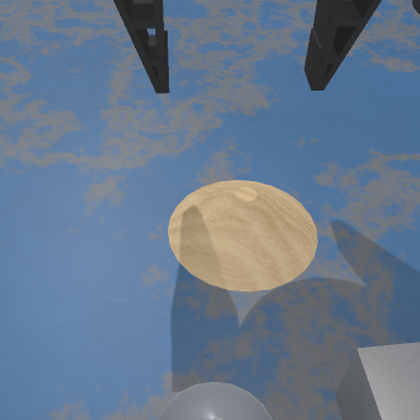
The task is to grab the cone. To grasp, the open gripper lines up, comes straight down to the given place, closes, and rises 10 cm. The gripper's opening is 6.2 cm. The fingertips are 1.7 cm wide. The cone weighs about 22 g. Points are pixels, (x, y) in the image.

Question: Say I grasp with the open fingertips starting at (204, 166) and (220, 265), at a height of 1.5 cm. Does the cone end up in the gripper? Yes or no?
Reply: No
